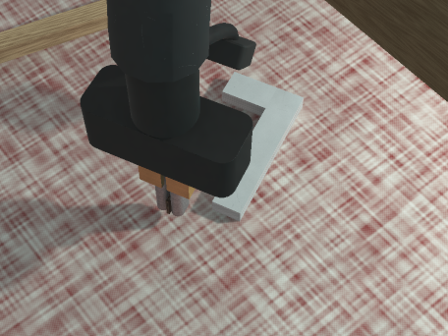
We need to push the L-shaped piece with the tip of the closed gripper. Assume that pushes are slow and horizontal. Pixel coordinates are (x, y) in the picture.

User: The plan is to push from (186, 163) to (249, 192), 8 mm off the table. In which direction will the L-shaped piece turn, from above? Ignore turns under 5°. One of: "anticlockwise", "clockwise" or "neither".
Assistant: anticlockwise
